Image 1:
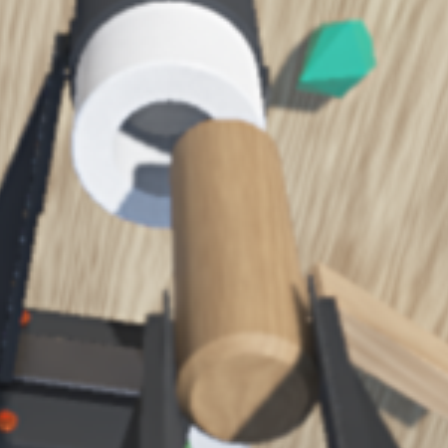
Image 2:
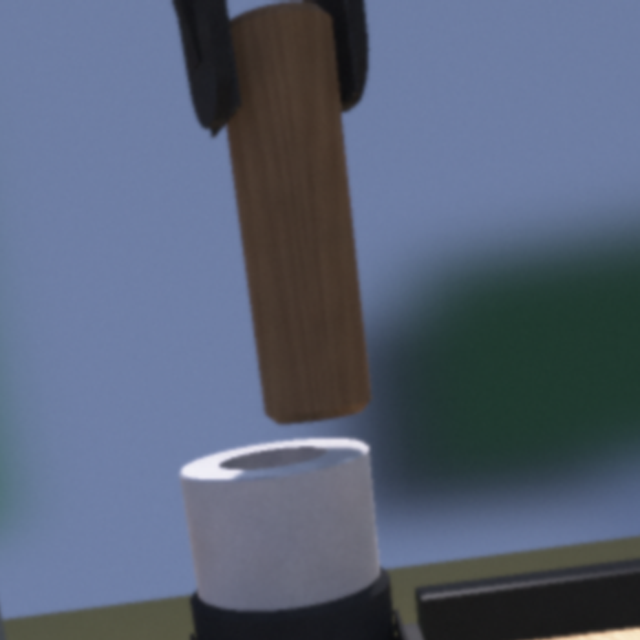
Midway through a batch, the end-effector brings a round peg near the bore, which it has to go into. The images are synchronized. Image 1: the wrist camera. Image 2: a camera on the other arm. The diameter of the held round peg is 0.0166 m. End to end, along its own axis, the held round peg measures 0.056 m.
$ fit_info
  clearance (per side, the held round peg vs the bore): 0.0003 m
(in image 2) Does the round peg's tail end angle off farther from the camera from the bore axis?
Yes
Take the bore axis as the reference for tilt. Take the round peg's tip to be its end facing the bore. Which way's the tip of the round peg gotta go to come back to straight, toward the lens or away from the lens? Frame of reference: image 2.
Away
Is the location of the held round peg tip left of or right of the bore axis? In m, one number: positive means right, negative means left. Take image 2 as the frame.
0.008
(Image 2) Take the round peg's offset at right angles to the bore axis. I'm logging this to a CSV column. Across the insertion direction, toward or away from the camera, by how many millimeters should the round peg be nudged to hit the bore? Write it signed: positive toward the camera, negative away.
2
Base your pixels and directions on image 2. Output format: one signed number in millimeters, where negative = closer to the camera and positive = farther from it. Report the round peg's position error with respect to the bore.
2
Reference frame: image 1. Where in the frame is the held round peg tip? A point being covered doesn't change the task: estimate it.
(224, 162)
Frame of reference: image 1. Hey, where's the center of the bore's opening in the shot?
(168, 149)
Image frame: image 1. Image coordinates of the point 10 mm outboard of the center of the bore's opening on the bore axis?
(170, 185)
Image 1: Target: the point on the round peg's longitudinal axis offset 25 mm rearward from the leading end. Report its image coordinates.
(234, 253)
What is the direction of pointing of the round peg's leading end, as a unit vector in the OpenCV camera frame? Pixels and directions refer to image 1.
[0.00, -0.57, 0.82]
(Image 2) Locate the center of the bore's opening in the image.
(272, 457)
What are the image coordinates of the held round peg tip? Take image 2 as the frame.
(319, 417)
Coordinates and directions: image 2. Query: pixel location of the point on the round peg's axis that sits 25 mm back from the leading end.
(298, 248)
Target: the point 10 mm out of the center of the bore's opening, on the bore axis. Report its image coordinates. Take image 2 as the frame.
(264, 393)
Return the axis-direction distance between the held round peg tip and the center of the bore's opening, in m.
0.005
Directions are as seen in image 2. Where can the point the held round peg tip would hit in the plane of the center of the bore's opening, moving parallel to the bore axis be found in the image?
(322, 448)
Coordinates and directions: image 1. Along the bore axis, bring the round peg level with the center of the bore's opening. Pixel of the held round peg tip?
(223, 145)
